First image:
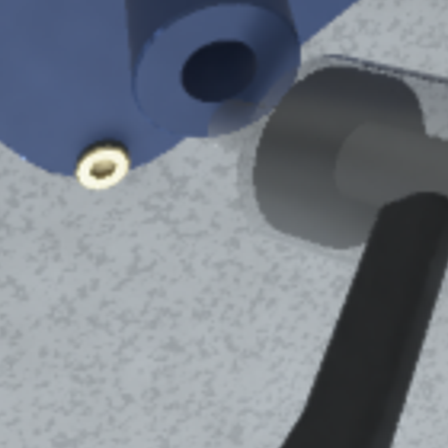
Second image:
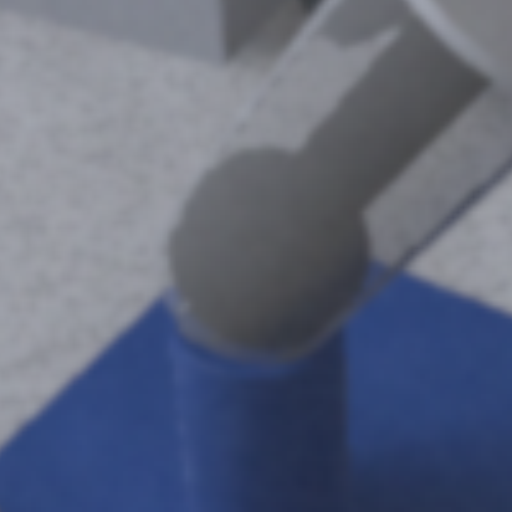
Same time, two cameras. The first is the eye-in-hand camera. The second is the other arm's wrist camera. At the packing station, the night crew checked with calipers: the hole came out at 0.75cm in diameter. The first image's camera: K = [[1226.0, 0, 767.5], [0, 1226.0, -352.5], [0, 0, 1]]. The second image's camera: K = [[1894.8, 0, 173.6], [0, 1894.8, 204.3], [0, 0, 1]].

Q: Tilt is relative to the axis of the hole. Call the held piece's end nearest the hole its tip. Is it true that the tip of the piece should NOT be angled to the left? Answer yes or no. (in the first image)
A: yes

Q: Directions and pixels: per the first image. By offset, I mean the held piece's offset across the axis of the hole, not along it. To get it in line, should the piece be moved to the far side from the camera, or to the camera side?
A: To the camera side, 5.5 mm.

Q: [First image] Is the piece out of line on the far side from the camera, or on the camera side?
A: On the far side from the camera, 5.5 mm.

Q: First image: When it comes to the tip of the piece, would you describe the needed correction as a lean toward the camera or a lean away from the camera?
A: Toward

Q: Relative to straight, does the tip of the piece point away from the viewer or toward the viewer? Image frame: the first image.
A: away
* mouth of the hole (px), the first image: [219, 71]
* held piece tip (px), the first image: [227, 123]
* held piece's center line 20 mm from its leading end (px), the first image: [360, 159]
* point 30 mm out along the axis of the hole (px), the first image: [256, 270]
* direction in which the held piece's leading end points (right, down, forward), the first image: [-0.87, 0.02, 0.50]
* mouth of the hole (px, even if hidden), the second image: [256, 314]
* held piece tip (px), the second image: [201, 321]
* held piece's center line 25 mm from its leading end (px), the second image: [301, 212]
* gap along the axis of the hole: 1.5 mm
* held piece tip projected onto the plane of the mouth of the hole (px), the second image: [202, 333]
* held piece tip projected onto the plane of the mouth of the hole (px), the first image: [226, 114]

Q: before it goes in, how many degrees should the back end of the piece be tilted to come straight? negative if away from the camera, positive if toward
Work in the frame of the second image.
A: -28°

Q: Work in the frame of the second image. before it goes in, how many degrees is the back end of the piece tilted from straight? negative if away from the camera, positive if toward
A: +28°
